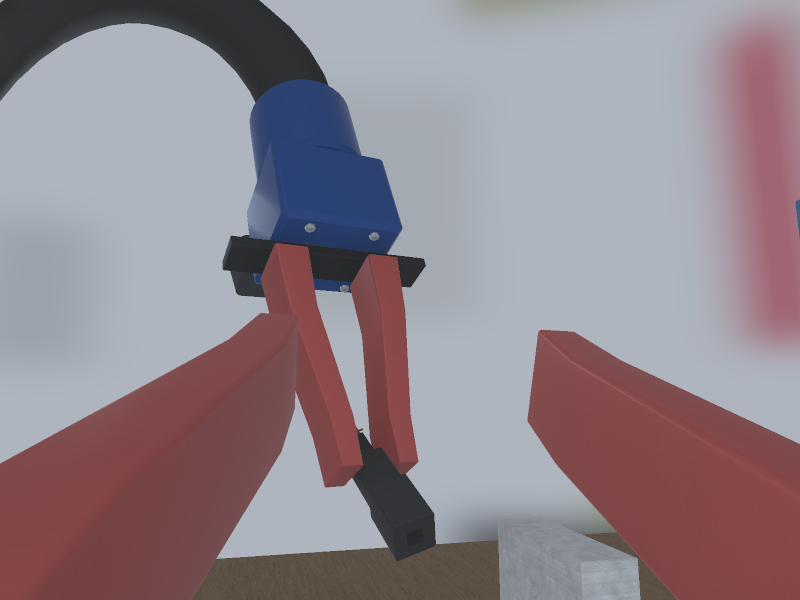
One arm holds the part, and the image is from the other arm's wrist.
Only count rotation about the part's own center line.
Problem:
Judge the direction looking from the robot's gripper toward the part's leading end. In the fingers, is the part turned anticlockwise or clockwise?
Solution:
Clockwise
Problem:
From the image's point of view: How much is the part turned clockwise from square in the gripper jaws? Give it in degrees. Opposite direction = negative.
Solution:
-18
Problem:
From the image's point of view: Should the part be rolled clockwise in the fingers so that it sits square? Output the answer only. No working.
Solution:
Yes
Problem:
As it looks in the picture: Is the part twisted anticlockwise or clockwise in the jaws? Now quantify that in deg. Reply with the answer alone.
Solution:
18 deg anticlockwise
